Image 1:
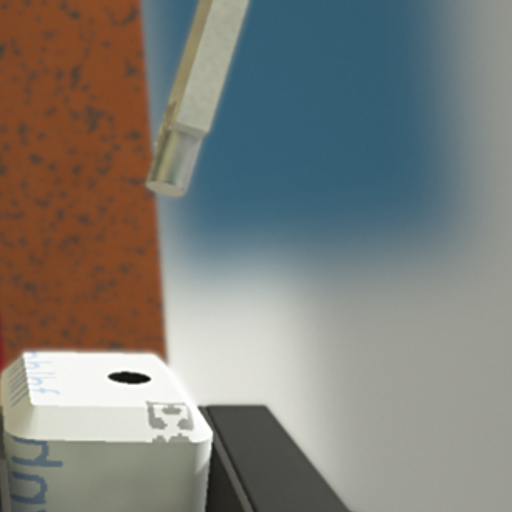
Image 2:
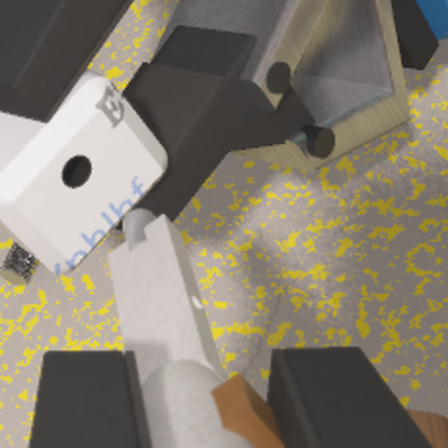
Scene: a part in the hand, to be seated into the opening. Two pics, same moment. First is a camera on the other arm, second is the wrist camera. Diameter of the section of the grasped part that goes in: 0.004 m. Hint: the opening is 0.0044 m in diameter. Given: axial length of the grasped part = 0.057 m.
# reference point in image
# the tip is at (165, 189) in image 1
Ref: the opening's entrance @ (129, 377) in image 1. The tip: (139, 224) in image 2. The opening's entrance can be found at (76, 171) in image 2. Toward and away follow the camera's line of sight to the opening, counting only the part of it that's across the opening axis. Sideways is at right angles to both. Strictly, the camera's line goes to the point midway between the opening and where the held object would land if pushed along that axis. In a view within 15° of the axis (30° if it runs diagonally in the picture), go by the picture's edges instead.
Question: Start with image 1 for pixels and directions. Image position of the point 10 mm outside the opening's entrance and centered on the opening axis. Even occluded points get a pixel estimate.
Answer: (136, 280)
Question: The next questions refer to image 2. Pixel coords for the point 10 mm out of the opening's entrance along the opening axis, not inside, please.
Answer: (119, 199)
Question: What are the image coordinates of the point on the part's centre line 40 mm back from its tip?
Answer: (188, 428)
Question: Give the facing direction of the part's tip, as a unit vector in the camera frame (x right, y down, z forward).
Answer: [-0.02, -0.49, 0.87]
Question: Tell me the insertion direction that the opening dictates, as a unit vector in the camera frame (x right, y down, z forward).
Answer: [-0.47, -0.42, 0.77]
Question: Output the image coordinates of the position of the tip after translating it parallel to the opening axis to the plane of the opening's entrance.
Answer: (57, 168)
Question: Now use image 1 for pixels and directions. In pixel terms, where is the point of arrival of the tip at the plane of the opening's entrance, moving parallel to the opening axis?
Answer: (151, 373)
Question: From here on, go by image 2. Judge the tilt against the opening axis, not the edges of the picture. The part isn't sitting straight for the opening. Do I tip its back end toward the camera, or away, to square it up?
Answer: Away
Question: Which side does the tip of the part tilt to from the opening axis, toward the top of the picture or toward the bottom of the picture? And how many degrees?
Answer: up, 16.8 deg
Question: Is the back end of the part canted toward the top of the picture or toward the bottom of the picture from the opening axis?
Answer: down
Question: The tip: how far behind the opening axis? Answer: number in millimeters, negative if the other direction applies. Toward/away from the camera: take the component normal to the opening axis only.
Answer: -3
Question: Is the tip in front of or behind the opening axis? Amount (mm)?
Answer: in front, 3 mm
